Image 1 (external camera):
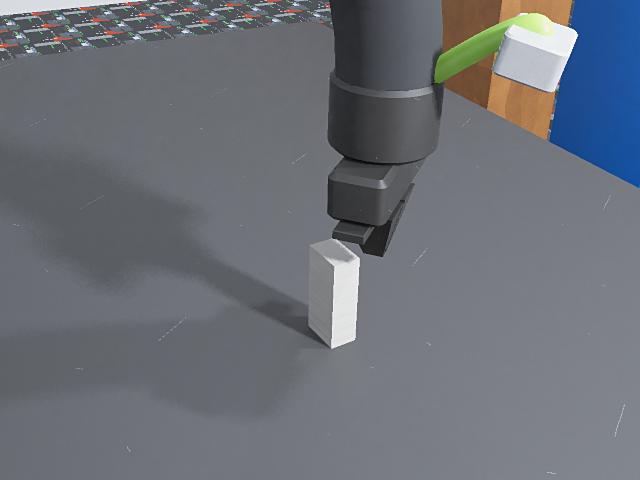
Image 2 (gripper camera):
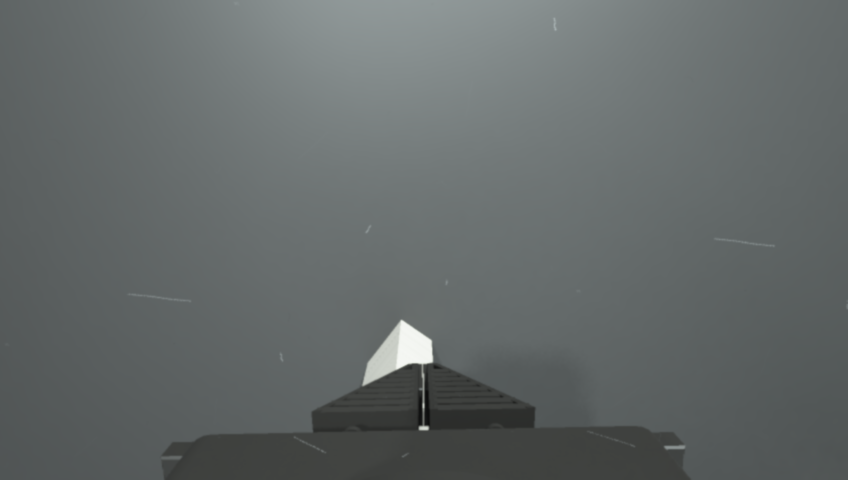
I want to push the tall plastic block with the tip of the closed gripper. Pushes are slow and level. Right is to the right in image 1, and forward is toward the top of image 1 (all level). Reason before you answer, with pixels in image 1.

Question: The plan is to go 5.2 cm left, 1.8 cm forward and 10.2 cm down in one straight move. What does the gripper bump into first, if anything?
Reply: Path of the gripper's tip: [375, 251] to [297, 351]
Height above the table: 8.8 cm to -1.4 cm
After 2.2 cm, a finger hits the tall plastic block at [351, 260].
Answer: The tall plastic block
